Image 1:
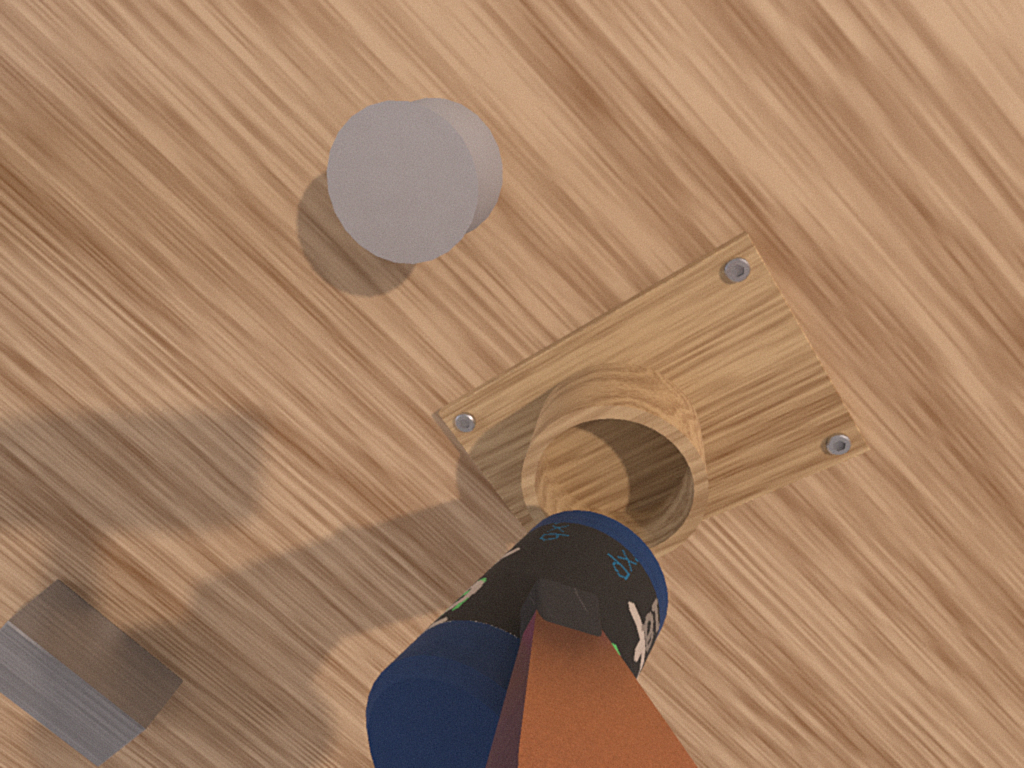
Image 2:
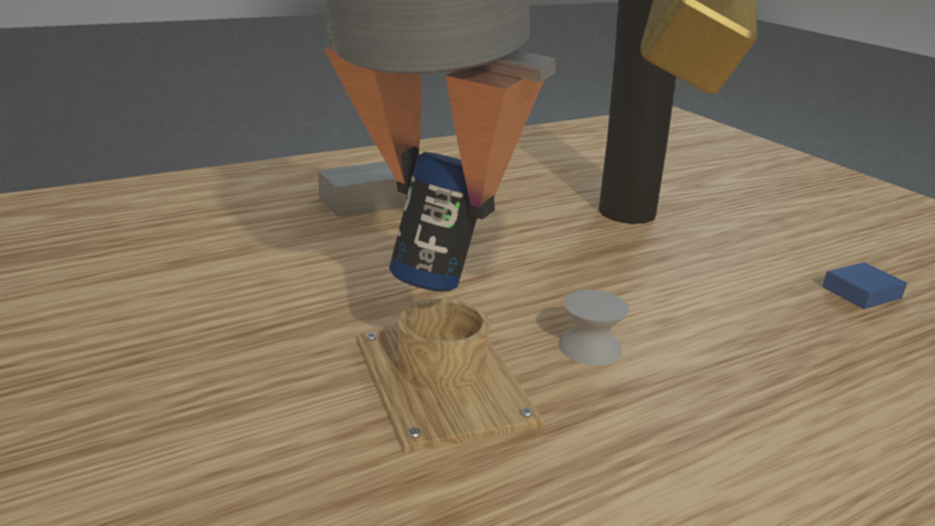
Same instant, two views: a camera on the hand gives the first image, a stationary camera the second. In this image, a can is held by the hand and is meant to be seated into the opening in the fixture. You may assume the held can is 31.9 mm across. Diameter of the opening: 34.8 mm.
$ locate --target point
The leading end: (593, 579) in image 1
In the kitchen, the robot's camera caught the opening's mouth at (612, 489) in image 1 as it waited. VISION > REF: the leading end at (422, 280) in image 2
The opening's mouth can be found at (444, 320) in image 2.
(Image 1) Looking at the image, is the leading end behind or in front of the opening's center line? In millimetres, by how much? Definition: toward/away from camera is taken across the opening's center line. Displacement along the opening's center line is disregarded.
Behind, 11.4 mm

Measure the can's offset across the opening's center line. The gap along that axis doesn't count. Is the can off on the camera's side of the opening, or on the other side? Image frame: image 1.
the other side

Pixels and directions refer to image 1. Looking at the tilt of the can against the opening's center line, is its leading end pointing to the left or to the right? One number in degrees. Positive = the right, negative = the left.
+17

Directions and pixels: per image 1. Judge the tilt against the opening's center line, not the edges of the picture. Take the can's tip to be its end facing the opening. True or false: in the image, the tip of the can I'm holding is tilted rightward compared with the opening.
True

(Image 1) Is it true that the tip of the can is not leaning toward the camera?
Yes

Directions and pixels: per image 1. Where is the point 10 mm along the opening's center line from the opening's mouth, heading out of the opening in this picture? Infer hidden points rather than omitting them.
(610, 515)

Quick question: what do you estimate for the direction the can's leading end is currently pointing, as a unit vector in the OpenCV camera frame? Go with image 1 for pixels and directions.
[0.46, -0.22, 0.86]

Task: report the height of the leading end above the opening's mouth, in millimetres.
16.9 mm

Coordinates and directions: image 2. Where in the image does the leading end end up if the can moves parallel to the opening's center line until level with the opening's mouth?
(421, 313)

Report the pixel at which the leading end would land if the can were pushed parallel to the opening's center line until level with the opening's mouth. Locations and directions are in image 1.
(599, 530)
